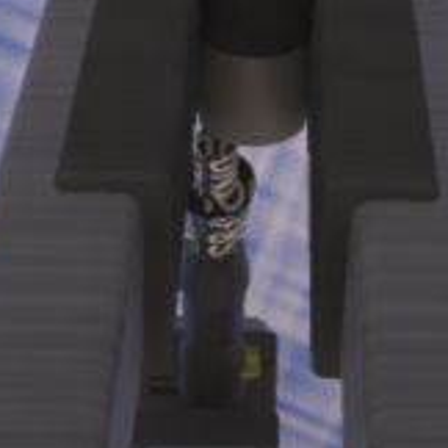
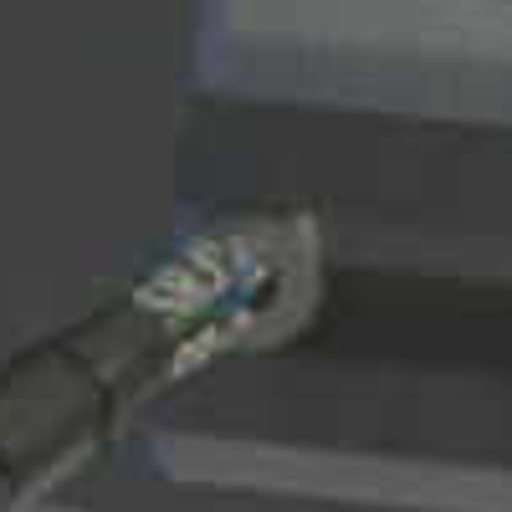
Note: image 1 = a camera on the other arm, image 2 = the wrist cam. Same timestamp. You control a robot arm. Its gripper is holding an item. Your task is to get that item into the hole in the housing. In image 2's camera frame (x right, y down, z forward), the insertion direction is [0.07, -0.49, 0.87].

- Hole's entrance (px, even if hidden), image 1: (252, 116)
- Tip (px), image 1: (216, 139)
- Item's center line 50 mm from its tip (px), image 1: (213, 346)
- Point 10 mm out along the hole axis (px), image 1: (248, 199)
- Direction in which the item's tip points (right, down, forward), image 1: [0.10, -0.62, -0.78]
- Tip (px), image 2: (243, 258)
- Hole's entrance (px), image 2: (247, 284)
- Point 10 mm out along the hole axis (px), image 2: (251, 340)
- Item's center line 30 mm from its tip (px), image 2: (53, 406)
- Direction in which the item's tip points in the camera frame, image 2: [0.48, -0.40, 0.78]
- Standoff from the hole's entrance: 0.34 cm
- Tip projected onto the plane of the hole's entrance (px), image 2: (242, 240)
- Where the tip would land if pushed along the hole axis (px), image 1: (217, 110)
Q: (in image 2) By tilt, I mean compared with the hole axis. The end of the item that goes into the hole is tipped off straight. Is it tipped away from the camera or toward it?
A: away
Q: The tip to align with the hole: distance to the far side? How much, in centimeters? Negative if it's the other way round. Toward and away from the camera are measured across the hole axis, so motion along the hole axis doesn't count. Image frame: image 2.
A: 0.35
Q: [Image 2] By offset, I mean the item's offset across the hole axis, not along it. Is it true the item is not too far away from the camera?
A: Yes
